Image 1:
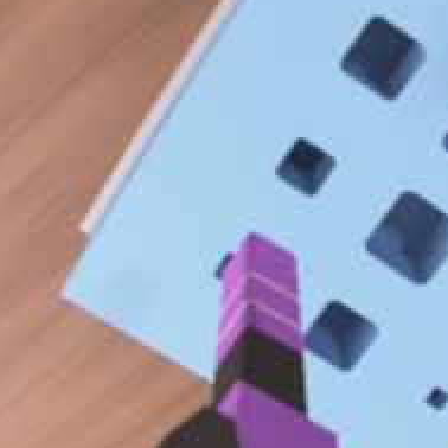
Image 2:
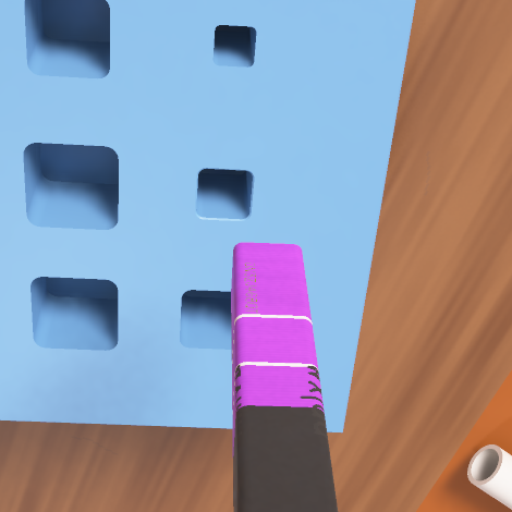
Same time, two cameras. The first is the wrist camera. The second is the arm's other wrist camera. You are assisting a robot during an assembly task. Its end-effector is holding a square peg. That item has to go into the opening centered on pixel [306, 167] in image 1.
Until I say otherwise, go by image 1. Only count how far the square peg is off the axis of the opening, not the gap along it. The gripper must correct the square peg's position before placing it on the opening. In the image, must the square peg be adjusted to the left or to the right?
To the right
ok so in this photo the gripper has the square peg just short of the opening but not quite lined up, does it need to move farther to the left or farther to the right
farther to the right
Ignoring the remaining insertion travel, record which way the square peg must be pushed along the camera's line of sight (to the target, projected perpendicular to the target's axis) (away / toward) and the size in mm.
Toward, 4.7 mm
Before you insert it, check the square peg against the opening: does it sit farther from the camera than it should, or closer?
Farther
